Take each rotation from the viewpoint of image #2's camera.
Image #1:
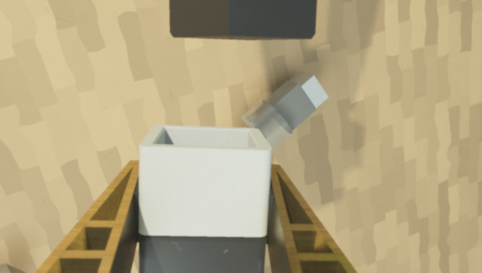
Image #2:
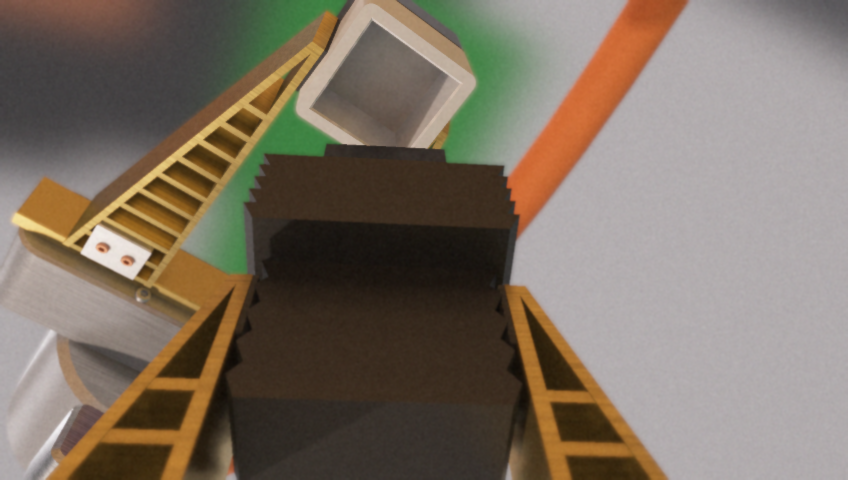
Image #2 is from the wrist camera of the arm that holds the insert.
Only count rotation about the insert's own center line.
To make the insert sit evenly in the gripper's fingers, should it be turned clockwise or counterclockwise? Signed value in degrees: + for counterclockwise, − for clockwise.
0
